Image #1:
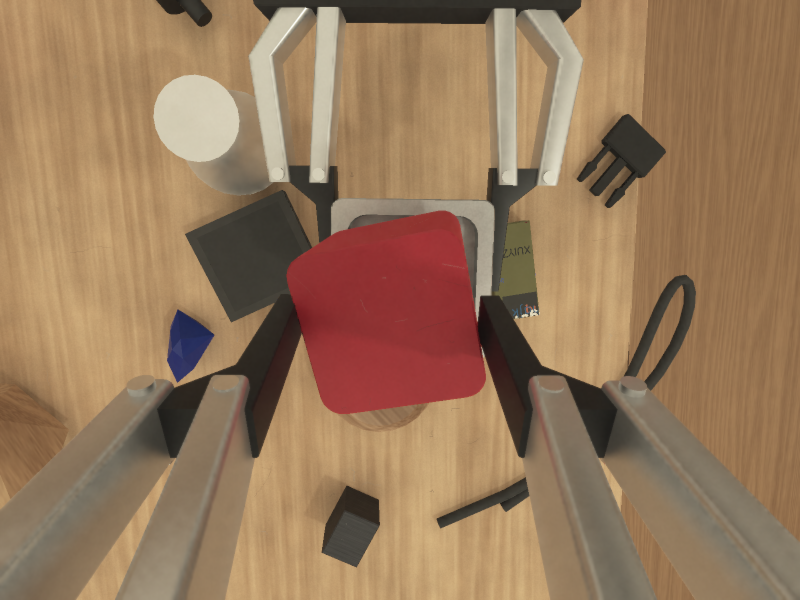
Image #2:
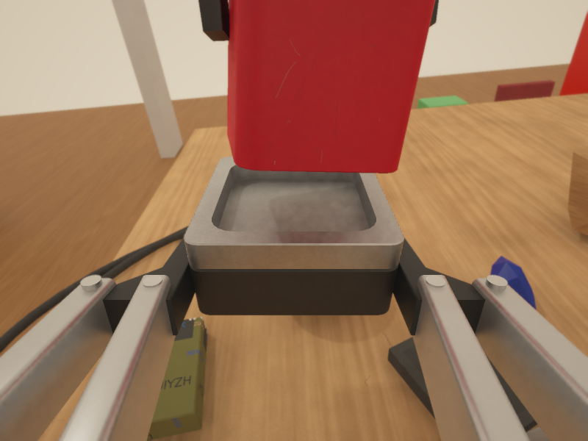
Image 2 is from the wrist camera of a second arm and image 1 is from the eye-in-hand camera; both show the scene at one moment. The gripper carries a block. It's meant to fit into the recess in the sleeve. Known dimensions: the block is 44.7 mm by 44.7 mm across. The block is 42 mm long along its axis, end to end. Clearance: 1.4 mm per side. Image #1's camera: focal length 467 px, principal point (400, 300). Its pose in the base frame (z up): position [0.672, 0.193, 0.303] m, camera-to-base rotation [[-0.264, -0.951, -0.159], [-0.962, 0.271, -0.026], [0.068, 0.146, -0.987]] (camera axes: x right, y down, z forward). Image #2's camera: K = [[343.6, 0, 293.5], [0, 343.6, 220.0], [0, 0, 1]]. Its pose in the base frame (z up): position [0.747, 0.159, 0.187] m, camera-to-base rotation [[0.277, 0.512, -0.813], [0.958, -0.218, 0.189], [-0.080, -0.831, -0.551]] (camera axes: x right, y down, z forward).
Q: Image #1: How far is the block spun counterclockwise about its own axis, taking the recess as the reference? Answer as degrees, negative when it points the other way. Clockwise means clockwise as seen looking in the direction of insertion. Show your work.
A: Across its leading end, its midline runs from (340, 297) to (468, 274)
Matched to the recess, that would run from (338, 283) to (469, 288)
So it's rolled about 12° counterclockwise
Answer: +12
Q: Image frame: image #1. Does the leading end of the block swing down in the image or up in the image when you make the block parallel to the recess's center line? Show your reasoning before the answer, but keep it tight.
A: Leading end at (403, 285)
30 mm back along its center line: (392, 314)
If it were straight, that would be at (402, 300)
The difference has a component of 14.5 px down in the image
At about 3.57 px/mm, that's 14.5 / 3.57 = 4.1 mm
Its back end leans asin(4.1 / 30) = 8° that way, so its leading end points up in the image
Answer: Down
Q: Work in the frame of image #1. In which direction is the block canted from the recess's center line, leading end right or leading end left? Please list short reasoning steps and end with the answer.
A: Leading end at (403, 285)
30 mm back along its center line: (392, 314)
If it were straight, that would be at (402, 300)
The difference has a component of 10.0 px left
At about 3.62 px/mm, that's 10.0 / 3.62 = 2.8 mm
Its back end leans asin(2.8 / 30) = 5° that way, so its leading end points right
Answer: Right
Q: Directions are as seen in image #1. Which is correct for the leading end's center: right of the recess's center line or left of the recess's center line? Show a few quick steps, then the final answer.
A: Leading end at (403, 285), recess at (411, 280)
Gap along the axis ≈ 13.8 mm
Pushed straight in, it lands at (403, 281)
Its miss has a component of 8.3 px left
Scale that way ≈ 2.72 px/mm
Offset = 8.3 / 2.72 = 3.1 mm
Answer: Left
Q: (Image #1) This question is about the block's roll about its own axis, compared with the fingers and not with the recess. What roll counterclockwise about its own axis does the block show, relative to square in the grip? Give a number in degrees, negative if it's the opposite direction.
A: +13
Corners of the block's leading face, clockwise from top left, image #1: (323, 234), (456, 206), (480, 336), (355, 356)
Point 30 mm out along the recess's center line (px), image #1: (412, 292)
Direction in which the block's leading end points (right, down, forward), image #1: [0.10, -0.29, 0.95]
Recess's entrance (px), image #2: (294, 190)
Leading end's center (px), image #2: (303, 150)
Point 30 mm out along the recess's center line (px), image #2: (294, 96)
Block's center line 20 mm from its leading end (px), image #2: (311, 80)
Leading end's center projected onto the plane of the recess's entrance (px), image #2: (303, 190)
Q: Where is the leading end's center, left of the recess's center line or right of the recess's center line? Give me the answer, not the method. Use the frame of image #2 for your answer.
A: Right
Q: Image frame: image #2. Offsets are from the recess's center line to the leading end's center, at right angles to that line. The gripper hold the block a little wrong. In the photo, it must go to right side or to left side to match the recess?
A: Left side
